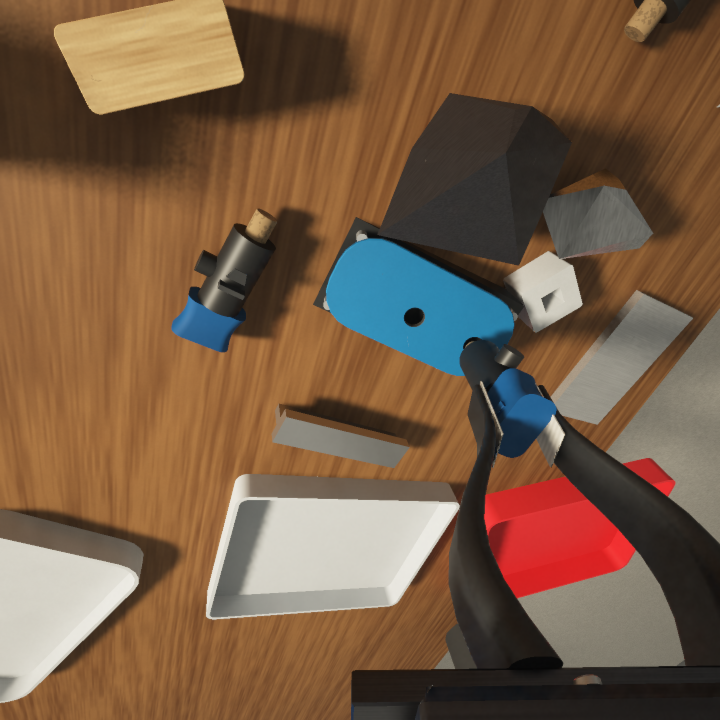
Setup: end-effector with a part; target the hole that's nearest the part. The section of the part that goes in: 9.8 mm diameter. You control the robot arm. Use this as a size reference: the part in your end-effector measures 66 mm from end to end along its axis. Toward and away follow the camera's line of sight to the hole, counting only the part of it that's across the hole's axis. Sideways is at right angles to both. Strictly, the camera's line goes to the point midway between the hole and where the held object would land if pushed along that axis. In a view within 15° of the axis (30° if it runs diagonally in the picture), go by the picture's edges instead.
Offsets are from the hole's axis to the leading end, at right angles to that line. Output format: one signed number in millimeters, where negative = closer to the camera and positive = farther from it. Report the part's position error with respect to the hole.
-2.2

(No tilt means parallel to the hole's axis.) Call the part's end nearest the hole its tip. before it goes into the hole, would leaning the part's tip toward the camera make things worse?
no
